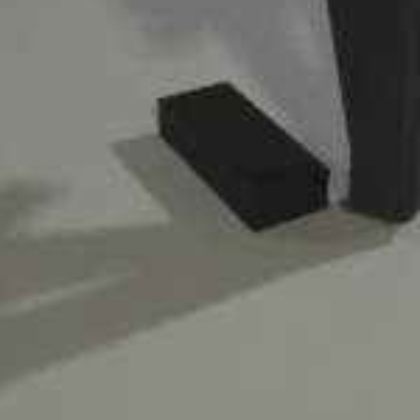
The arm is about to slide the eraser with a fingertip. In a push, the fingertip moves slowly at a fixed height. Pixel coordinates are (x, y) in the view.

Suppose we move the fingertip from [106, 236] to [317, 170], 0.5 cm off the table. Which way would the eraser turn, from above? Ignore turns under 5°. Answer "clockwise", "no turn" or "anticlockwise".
anticlockwise
